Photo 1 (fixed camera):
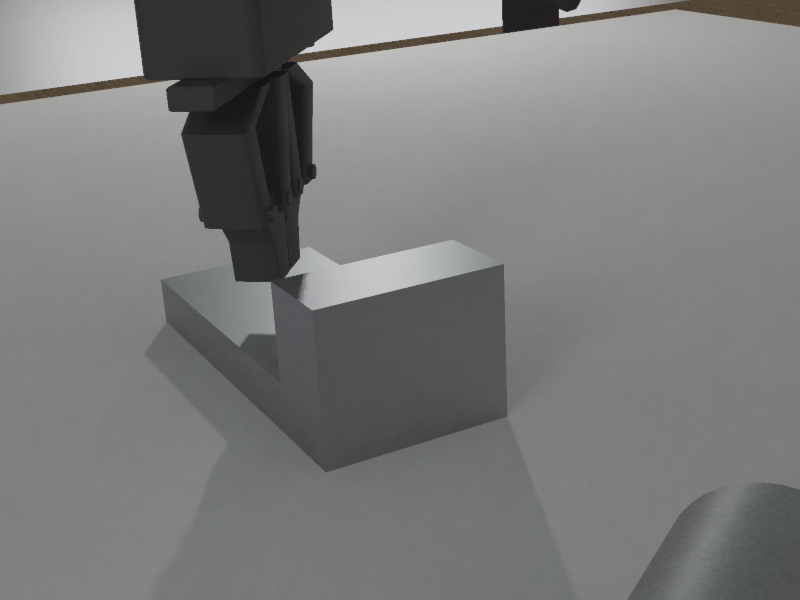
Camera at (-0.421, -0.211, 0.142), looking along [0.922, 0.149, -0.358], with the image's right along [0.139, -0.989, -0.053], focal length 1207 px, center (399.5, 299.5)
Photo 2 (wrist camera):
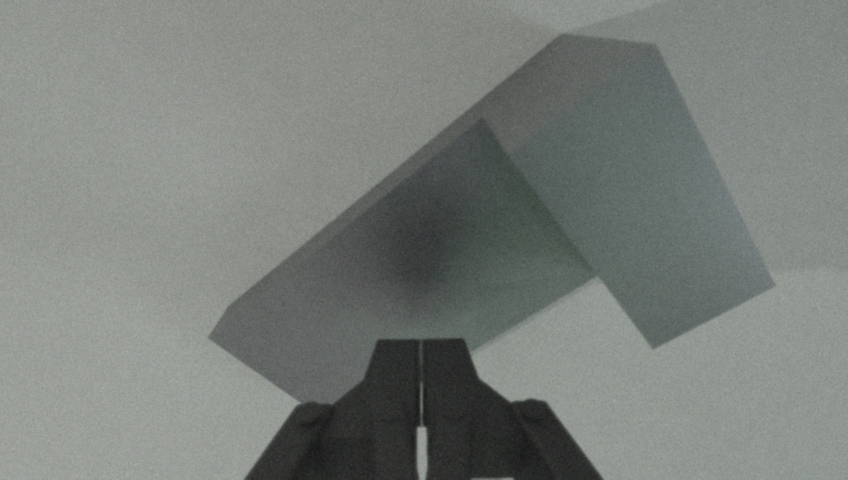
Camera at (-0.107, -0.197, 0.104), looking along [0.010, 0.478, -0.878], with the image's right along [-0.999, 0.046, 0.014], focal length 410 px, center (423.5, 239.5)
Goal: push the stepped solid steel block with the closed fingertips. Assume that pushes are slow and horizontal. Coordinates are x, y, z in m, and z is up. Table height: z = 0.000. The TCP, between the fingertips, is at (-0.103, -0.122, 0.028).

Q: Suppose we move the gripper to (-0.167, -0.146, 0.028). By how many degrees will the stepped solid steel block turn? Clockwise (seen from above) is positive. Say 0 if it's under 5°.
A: -18

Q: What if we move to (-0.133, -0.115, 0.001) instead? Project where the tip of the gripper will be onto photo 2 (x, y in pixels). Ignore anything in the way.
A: (516, 308)

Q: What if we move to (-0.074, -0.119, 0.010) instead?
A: (318, 324)
